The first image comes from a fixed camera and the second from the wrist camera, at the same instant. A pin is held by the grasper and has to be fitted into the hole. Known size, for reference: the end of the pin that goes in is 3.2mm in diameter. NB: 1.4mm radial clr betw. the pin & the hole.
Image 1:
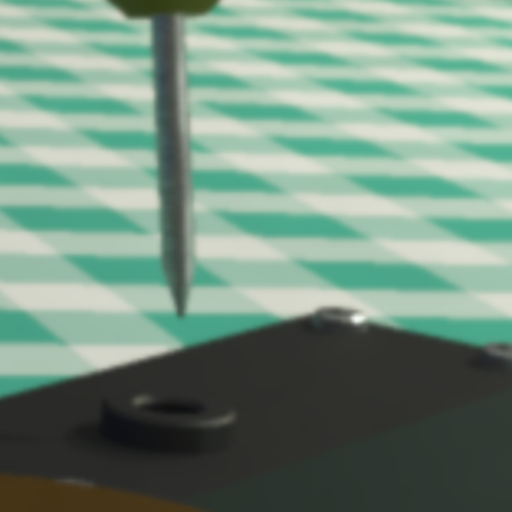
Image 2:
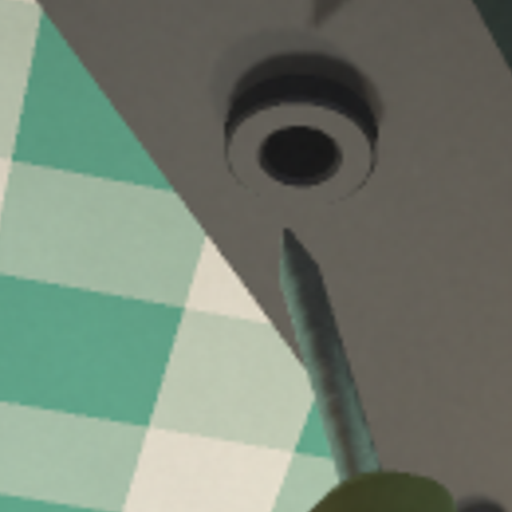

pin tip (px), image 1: (181, 318)
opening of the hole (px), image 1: (169, 405)
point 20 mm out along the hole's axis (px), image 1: (190, 190)
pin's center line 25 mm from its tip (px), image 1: (168, 42)
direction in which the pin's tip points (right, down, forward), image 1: [0.05, 1.00, 0.03]
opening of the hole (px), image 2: (300, 156)
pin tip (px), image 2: (286, 229)
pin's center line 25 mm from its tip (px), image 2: (361, 477)
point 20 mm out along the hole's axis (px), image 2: (289, 343)
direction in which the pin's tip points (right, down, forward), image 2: [-0.25, -0.70, 0.67]
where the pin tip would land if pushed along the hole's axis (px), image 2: (290, 155)
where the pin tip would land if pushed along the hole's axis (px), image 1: (172, 407)
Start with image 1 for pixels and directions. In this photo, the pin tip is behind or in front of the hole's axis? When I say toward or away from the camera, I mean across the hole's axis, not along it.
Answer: in front
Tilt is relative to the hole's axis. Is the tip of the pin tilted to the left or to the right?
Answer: The tip is tilted to the right.
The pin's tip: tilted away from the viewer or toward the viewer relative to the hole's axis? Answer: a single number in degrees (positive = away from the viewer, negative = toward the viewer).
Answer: -12
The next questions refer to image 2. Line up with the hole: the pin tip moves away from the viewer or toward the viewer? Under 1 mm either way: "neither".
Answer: neither
